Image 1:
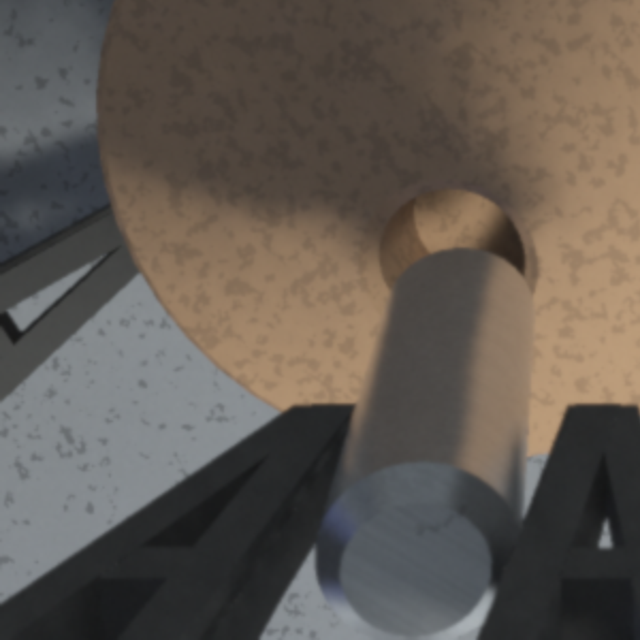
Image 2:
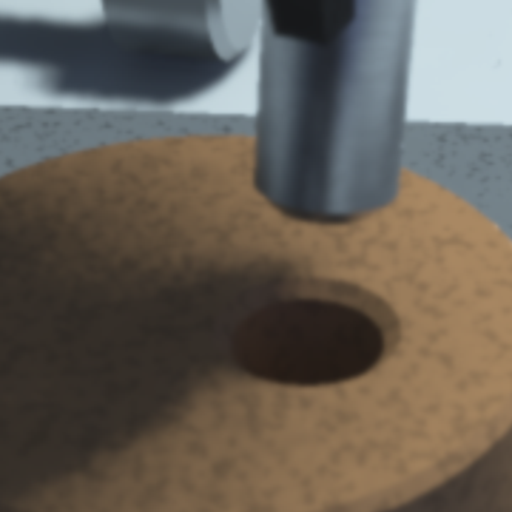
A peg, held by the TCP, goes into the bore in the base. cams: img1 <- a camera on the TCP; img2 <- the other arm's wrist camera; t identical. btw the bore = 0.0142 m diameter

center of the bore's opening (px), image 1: (448, 264)
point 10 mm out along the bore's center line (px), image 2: (306, 235)
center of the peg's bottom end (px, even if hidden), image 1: (461, 309)
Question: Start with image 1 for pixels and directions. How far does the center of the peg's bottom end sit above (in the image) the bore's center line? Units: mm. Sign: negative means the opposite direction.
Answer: 0.2
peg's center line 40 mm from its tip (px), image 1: (420, 549)
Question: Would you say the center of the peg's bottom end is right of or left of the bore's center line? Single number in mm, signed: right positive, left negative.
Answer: 3.9
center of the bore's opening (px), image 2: (307, 328)
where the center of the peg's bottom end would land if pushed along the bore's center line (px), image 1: (489, 263)
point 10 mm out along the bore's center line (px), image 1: (420, 306)
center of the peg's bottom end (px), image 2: (324, 204)
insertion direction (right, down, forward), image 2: [0.01, 0.81, 0.59]
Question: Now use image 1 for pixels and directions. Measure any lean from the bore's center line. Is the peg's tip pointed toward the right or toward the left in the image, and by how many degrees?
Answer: Toward the left, 10°
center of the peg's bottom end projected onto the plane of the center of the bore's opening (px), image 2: (324, 306)
